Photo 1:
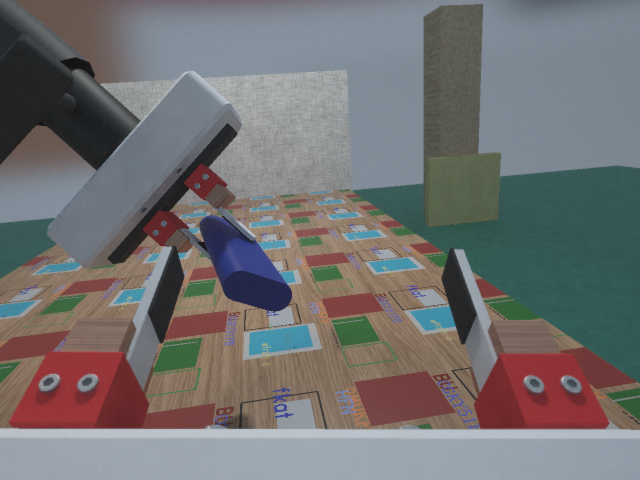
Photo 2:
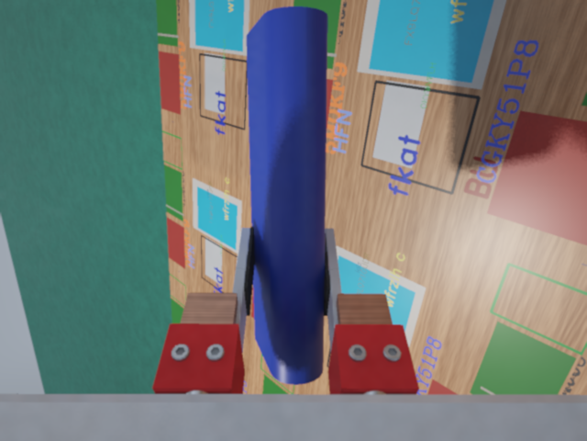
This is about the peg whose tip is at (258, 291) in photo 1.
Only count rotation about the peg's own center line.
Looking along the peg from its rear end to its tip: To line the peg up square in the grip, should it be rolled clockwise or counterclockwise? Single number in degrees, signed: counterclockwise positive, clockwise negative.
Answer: 17
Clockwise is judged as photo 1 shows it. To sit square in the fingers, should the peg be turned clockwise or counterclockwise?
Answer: Clockwise
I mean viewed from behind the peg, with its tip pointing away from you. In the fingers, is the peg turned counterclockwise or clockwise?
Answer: Clockwise
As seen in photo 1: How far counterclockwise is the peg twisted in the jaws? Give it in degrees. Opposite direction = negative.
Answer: 17
